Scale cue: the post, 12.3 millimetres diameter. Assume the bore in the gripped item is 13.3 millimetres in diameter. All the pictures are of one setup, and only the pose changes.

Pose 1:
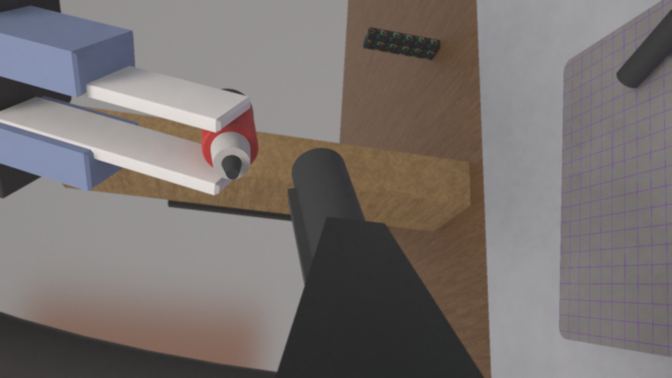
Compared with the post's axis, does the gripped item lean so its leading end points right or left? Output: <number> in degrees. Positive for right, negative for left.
1
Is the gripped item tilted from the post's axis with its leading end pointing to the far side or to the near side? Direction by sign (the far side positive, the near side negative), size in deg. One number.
-4
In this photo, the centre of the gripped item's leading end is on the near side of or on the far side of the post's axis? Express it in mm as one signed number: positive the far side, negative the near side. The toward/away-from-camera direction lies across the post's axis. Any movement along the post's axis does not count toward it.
4

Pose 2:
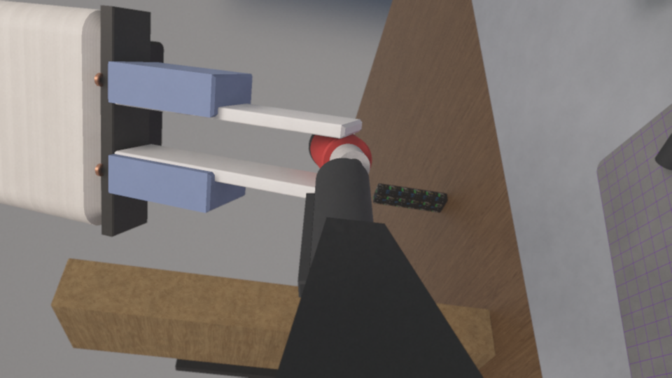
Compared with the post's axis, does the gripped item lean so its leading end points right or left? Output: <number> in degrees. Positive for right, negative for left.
11
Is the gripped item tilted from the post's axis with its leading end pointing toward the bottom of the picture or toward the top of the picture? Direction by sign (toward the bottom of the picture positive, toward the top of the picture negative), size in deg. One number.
-16
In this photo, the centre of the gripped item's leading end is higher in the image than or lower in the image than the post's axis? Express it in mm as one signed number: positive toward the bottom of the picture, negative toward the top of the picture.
2
